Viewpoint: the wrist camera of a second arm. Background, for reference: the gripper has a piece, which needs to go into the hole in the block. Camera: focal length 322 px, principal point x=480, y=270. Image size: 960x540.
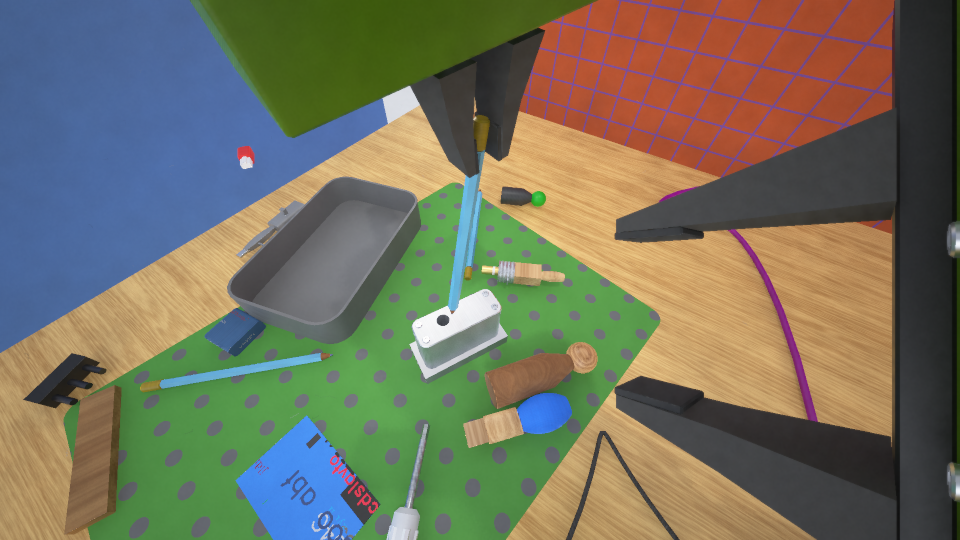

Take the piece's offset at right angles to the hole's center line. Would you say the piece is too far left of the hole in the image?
No
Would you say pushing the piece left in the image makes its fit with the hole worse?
No
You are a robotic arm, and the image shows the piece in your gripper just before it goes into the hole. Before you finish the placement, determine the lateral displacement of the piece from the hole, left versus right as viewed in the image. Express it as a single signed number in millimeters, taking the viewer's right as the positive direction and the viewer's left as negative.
+7 mm
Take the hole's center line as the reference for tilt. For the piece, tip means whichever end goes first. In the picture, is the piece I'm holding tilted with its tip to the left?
Yes
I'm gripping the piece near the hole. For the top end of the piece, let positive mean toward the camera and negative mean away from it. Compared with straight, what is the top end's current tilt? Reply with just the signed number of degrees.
-5.2
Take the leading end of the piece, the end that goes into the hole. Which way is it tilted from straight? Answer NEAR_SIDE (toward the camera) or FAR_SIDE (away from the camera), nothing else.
NEAR_SIDE
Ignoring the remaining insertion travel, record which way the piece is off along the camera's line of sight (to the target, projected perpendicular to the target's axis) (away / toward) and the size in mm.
Away, 3 mm
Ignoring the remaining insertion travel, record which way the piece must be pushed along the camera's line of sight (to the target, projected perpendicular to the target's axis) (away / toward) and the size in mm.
Toward, 3 mm
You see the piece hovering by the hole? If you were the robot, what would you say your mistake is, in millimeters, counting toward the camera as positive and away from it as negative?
-3 mm
